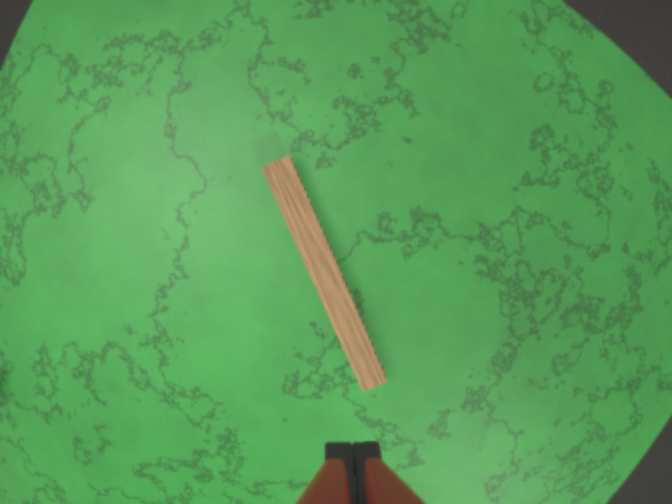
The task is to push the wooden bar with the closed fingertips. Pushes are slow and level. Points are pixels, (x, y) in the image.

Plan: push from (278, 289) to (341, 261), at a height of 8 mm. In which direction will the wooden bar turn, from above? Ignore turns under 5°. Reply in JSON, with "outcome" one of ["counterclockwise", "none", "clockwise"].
{"outcome": "clockwise"}
